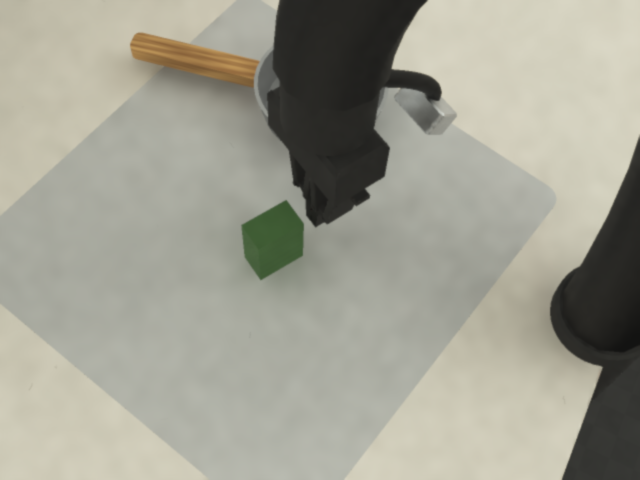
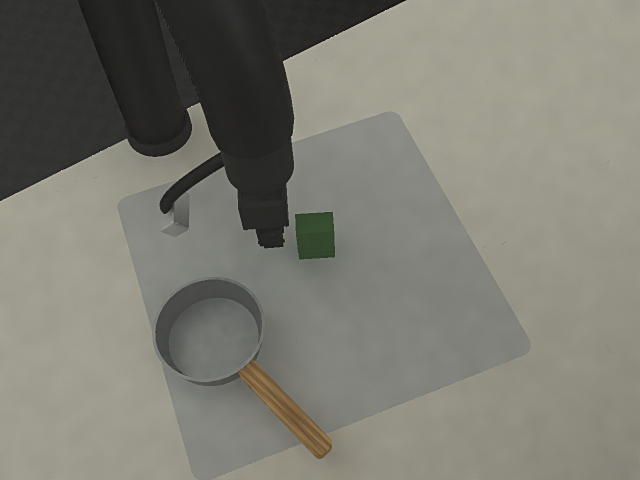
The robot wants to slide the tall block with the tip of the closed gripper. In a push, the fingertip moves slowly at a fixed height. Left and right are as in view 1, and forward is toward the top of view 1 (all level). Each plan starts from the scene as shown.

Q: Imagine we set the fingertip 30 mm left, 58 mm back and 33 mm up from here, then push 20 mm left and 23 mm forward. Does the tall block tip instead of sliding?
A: Yes.

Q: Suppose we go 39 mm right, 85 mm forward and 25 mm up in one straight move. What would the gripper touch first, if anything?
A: Nothing

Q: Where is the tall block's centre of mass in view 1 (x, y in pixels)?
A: (273, 240)
